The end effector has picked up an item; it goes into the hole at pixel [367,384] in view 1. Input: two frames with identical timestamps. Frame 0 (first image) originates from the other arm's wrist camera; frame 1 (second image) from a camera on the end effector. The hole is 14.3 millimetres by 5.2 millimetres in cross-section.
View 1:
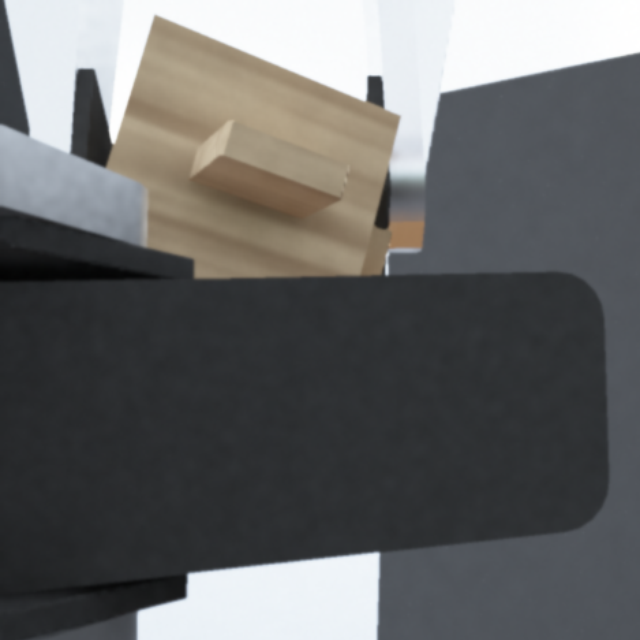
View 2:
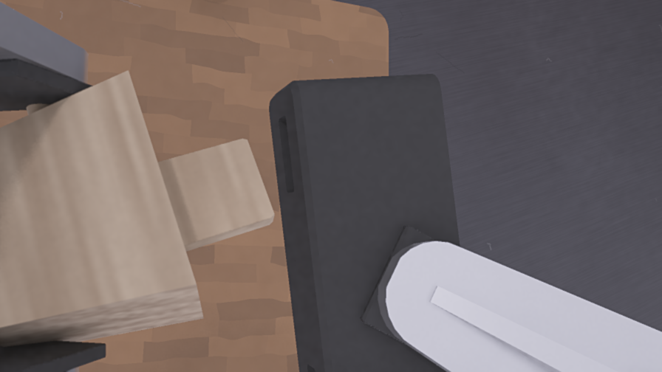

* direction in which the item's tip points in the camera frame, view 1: [0.54, -0.06, -0.84]
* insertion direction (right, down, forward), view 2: [0.93, -0.11, 0.34]
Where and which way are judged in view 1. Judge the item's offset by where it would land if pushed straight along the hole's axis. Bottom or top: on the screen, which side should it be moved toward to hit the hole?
bottom
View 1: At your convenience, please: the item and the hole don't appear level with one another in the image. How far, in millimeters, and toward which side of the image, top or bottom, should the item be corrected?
Toward the bottom, 22 mm
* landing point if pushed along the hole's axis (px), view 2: (328,173)
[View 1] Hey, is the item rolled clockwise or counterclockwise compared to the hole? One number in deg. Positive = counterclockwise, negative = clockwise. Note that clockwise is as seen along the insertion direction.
18.3
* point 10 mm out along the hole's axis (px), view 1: (349,378)
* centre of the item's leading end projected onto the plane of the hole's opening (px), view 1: (301,145)
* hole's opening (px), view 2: (286,154)
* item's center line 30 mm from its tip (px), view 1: (215,207)
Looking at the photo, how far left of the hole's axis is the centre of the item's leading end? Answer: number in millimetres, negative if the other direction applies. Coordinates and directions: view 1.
6
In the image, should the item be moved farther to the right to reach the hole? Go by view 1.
Yes
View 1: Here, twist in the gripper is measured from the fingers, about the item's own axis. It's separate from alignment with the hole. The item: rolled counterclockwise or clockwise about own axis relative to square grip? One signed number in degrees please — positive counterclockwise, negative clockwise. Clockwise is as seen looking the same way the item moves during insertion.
17.1
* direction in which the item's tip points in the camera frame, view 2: [0.92, -0.29, 0.26]
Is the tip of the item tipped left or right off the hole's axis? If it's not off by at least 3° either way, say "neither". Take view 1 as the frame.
right
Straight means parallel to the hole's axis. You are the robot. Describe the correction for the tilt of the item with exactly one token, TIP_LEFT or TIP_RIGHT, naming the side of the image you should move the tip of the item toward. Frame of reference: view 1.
TIP_LEFT
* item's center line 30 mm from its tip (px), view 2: (49,243)
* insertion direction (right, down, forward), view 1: [0.38, 0.02, -0.93]
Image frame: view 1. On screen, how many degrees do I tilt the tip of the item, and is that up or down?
4.7°, down
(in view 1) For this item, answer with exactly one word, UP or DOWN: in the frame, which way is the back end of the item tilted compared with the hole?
DOWN
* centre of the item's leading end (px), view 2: (259,180)
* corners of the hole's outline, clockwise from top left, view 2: (278,119), (285,114), (294,191), (286,193)
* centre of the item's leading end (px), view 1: (288,160)
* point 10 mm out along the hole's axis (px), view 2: (233,159)
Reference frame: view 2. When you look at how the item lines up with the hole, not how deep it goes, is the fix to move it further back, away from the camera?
Yes
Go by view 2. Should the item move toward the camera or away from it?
away
